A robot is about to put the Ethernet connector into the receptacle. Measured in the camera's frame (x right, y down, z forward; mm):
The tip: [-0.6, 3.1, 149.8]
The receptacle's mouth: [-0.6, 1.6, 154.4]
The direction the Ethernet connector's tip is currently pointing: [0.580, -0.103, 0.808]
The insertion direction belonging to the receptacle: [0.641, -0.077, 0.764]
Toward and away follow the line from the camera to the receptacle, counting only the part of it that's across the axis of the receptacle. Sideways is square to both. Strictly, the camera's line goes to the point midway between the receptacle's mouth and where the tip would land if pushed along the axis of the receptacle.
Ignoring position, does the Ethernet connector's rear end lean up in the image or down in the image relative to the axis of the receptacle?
down
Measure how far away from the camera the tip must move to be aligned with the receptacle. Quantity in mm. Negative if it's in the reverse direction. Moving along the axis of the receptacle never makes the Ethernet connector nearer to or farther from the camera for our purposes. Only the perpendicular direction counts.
2.7
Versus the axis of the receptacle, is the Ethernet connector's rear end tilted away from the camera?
no
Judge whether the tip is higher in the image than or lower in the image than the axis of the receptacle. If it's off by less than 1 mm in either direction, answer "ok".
lower
